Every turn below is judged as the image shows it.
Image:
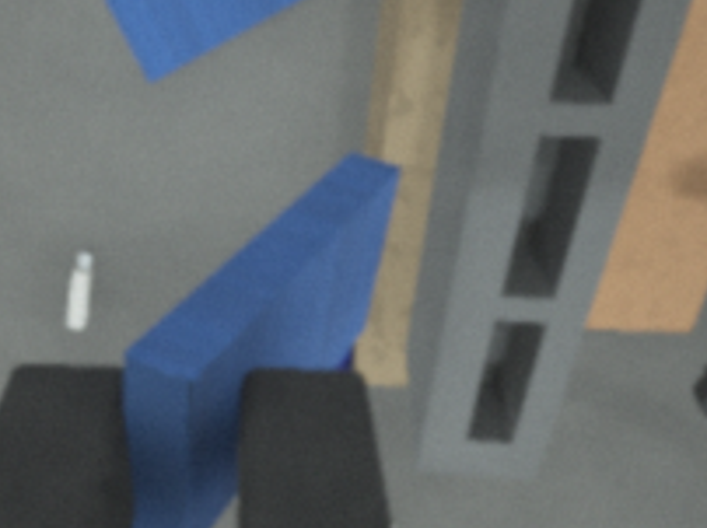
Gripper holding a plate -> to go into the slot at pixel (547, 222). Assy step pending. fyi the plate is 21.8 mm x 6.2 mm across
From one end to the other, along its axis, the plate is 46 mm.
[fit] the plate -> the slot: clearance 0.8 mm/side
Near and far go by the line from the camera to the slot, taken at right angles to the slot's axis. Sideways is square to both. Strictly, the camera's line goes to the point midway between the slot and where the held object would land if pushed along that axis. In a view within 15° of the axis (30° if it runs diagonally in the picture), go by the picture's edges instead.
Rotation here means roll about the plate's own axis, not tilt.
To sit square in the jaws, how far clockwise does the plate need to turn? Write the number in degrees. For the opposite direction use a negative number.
-5
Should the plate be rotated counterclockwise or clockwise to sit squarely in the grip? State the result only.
Counterclockwise
